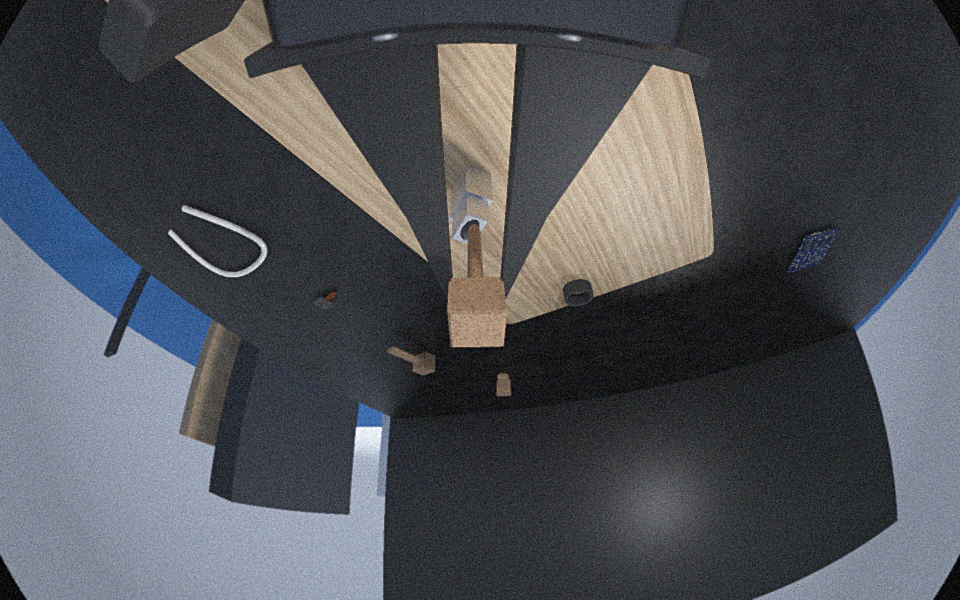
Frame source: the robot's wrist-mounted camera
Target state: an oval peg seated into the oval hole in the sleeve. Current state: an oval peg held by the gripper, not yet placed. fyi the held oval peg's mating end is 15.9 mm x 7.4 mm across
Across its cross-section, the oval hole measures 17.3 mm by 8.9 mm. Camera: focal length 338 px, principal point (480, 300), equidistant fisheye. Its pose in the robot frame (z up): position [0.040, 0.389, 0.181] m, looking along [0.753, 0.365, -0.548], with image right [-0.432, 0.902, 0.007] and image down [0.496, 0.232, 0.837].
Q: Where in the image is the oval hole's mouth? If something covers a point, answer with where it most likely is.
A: (469, 230)
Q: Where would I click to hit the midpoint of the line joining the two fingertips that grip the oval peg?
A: (476, 297)
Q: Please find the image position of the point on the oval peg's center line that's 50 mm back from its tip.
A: (476, 301)
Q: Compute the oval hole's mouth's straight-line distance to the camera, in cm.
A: 19.2 cm
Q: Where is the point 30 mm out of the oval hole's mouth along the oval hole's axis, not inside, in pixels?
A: (468, 272)
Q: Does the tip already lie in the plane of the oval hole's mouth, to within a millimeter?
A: no
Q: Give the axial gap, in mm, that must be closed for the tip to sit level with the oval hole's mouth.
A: 8.5 mm
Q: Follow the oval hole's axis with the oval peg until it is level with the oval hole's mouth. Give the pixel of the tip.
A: (474, 224)
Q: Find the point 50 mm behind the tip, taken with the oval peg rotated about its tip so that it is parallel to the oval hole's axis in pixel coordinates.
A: (473, 315)
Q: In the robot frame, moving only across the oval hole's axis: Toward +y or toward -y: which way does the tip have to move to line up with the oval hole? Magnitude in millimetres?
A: -y, 0.5 mm
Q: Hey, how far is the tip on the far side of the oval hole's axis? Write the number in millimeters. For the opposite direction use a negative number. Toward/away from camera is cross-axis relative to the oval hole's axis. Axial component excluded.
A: -4.6
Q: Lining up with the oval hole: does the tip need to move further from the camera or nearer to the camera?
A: further
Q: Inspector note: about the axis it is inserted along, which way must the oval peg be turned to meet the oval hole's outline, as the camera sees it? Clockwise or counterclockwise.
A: clockwise
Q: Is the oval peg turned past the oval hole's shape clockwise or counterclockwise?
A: counterclockwise
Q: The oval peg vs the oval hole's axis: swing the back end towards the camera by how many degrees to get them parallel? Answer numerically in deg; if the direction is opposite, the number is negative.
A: -11
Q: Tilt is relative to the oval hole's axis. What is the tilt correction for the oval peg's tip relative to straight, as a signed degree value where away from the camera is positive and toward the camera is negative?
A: -11°
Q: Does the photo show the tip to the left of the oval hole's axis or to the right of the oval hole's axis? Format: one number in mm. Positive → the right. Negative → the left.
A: 2.6
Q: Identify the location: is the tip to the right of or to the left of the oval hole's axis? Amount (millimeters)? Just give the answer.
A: right, 2.6 mm
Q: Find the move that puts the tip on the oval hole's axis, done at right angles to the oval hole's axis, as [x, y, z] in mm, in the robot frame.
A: [5.3, -0.5, 0.0]
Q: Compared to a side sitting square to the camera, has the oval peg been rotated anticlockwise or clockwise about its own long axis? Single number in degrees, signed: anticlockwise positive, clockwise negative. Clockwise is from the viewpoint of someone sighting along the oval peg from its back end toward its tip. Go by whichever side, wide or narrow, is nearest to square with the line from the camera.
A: -1
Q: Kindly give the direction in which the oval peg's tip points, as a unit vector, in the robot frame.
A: [0.19, 0.06, -0.98]
